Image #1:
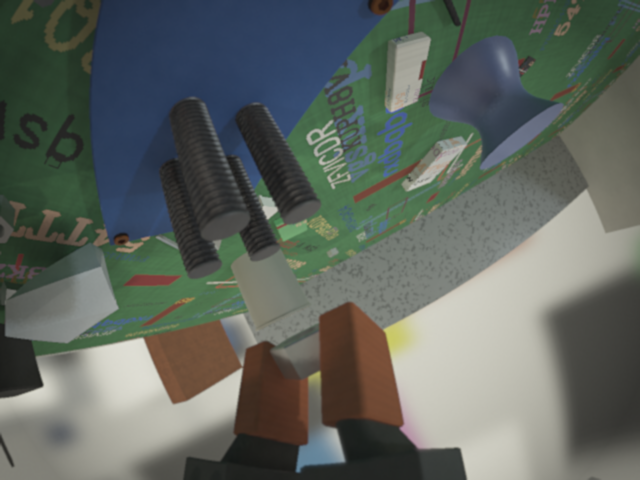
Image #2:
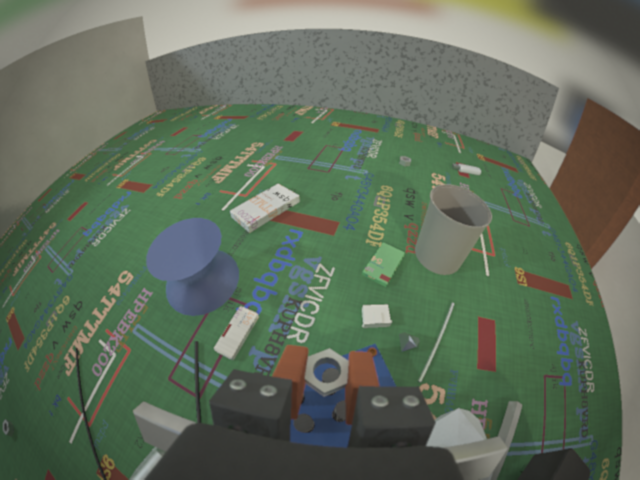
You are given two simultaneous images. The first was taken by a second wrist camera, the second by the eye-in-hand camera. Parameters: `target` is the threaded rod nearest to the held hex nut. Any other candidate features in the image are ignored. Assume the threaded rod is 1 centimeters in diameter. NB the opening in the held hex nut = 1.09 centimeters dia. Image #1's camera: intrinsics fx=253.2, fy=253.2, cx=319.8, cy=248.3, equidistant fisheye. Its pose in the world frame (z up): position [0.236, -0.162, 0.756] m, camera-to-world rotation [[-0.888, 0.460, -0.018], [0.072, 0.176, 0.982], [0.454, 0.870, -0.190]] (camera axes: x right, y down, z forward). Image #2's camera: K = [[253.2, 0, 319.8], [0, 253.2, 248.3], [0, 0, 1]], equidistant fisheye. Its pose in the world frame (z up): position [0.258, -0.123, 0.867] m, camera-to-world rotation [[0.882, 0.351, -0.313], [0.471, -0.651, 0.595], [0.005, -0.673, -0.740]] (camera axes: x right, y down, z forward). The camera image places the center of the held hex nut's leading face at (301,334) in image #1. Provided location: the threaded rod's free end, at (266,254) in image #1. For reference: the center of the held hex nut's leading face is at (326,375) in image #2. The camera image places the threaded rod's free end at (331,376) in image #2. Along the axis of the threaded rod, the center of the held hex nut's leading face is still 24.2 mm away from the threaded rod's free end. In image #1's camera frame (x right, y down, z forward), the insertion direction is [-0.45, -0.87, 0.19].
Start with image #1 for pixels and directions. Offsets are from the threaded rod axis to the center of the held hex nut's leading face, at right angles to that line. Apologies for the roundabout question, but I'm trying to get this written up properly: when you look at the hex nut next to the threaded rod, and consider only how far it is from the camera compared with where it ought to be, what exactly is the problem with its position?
It's too close to the camera
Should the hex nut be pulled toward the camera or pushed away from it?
pushed
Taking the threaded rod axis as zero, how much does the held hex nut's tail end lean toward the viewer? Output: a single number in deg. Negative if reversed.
-2
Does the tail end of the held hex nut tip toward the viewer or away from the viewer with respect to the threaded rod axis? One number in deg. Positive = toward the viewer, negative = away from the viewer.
-2
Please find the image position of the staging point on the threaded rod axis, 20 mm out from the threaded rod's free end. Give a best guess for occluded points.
(296,317)
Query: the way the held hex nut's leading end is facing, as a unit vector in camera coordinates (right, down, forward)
[-0.46, -0.87, 0.16]
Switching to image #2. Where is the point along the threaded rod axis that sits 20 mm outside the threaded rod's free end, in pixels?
(333,366)
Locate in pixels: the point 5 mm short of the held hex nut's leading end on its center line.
(326,372)
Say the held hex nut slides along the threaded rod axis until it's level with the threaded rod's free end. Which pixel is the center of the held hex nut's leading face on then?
(325,386)
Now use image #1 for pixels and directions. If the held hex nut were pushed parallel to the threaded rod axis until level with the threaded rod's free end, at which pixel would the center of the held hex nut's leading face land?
(260,249)
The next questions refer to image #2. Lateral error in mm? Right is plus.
-3 mm
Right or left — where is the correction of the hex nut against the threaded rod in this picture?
Right
